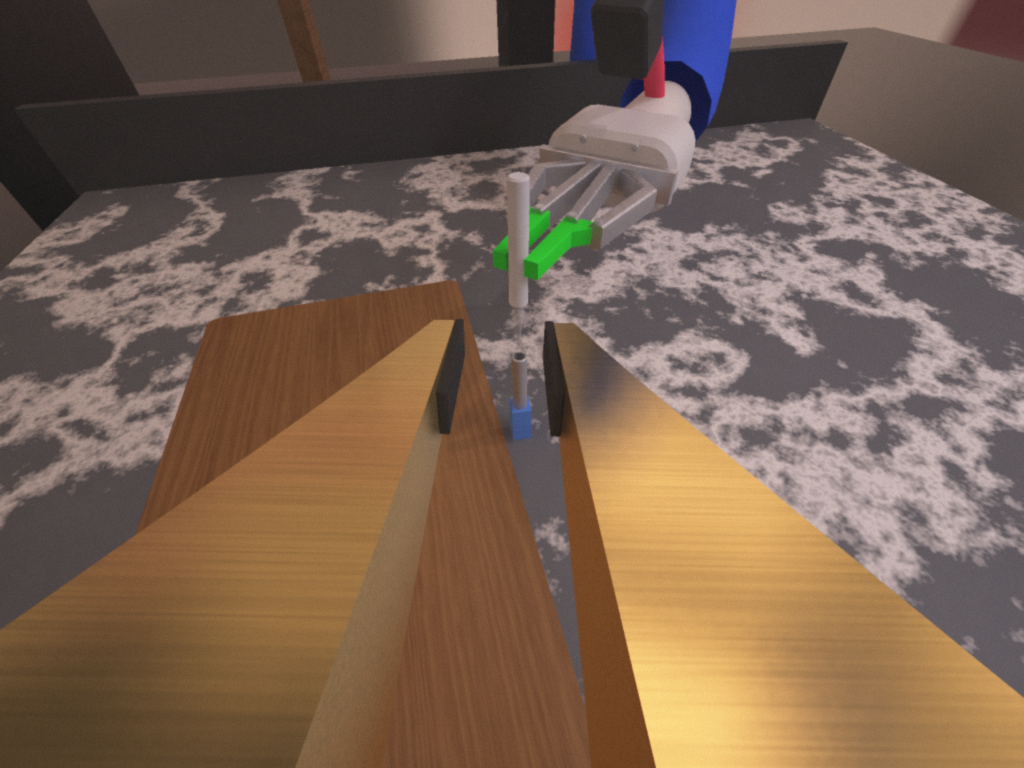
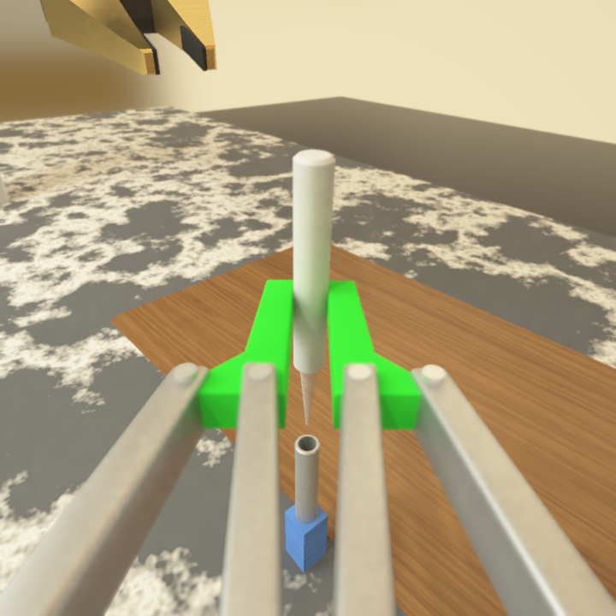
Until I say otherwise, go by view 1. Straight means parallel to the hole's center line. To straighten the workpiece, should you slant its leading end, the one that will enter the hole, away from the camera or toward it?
away

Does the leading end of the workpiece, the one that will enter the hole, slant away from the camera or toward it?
toward
